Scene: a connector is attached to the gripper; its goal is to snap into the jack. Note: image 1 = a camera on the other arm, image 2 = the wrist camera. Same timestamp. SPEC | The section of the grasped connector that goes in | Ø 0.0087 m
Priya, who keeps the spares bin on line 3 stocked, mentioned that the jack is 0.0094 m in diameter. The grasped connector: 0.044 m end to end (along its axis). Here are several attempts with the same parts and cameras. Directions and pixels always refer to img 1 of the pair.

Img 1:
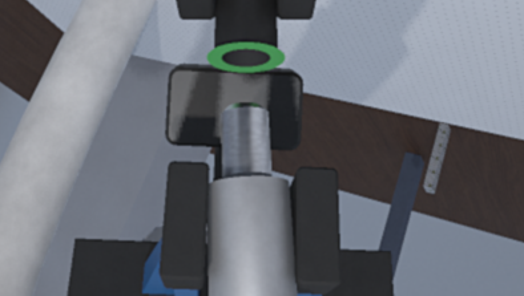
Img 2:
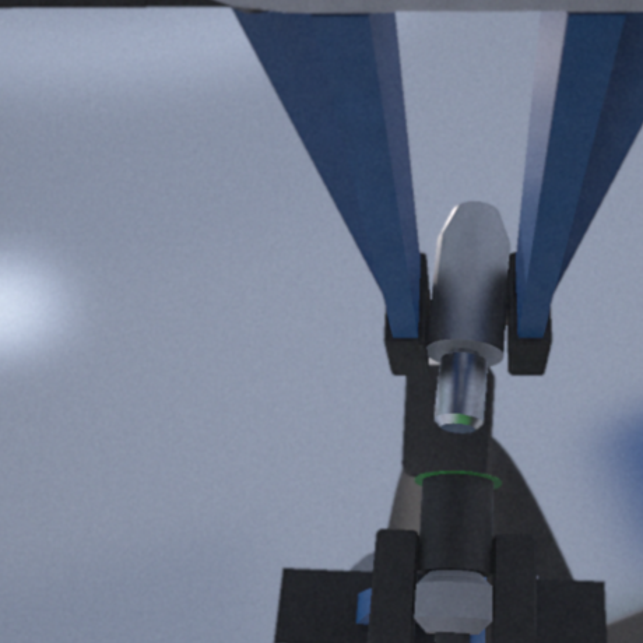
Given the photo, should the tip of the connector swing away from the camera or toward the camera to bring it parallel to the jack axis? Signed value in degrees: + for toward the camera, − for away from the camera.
-2

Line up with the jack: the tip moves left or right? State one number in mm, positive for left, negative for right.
0

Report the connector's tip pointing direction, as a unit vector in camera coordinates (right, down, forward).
[-0.05, -0.89, 0.45]

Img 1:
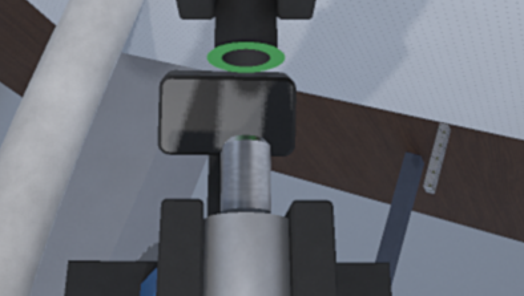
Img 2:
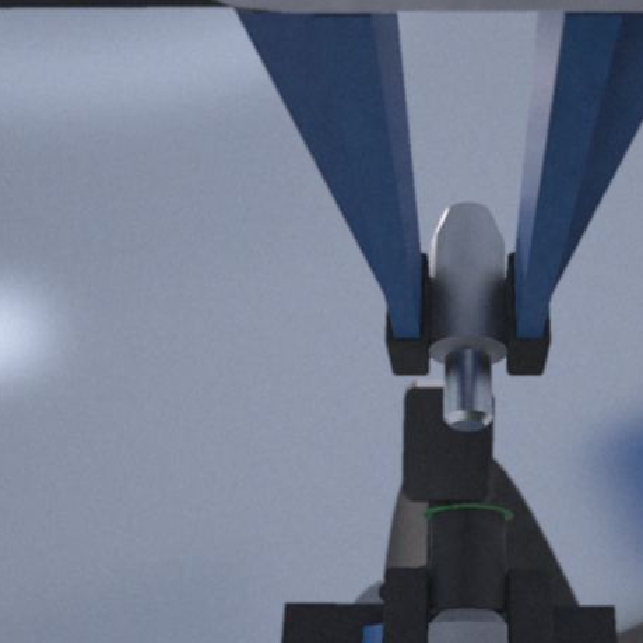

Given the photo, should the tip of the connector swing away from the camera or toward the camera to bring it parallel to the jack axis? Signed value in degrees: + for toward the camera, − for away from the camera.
0

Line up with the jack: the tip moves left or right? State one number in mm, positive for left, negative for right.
0

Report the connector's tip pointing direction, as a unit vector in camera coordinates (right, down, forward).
[0.00, -0.88, 0.48]

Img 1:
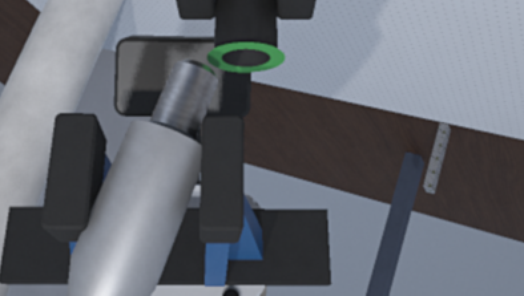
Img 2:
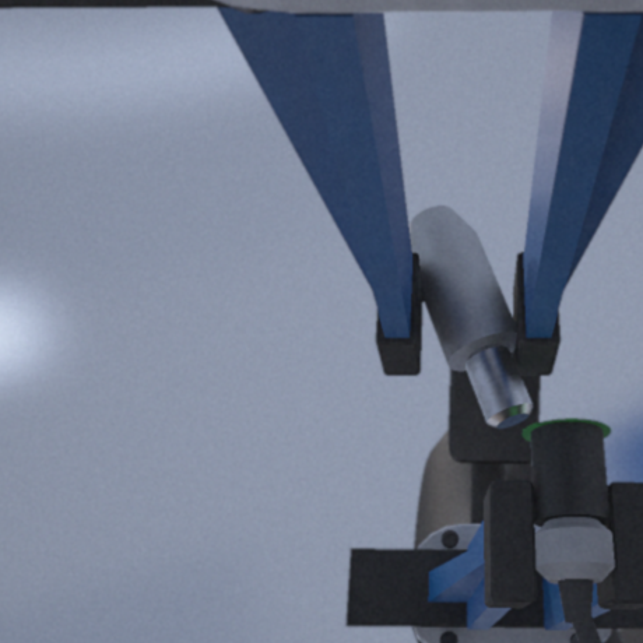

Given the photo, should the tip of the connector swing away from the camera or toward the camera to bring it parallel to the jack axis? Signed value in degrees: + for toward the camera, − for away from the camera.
-2

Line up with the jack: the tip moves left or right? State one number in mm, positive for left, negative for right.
-9

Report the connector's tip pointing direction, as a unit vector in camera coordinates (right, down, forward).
[0.34, -0.83, 0.43]

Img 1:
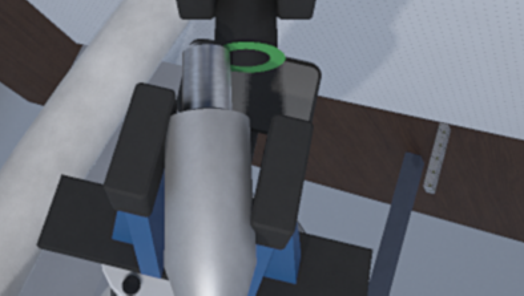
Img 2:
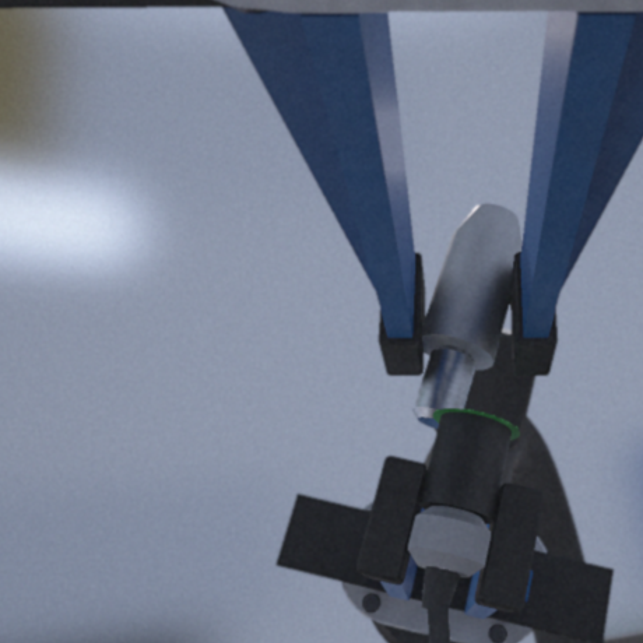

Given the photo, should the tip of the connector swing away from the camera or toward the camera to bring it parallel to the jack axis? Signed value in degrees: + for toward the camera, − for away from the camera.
0

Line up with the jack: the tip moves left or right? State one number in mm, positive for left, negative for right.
-8

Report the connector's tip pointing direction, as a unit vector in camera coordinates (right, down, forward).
[-0.05, -0.88, 0.47]

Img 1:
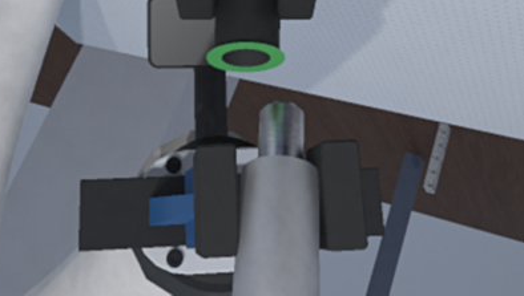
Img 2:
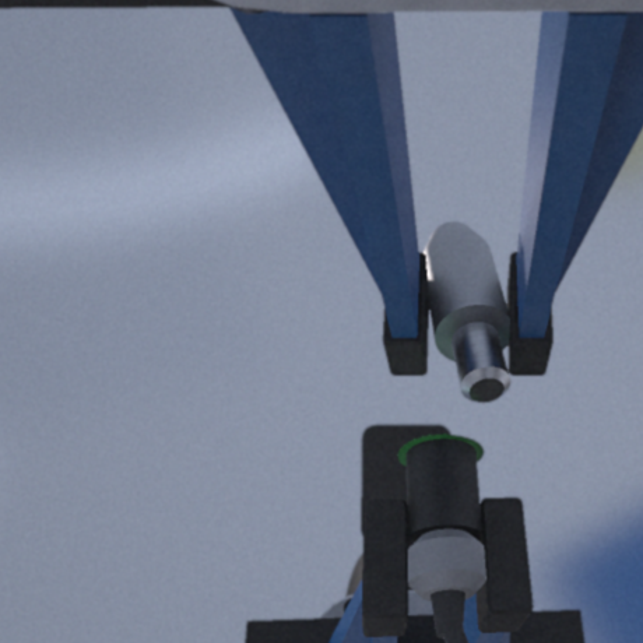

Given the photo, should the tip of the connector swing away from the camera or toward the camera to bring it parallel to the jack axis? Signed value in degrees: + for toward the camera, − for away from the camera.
13

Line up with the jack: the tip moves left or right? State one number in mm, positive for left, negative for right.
7

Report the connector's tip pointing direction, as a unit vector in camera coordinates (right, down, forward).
[0.06, -0.75, 0.66]
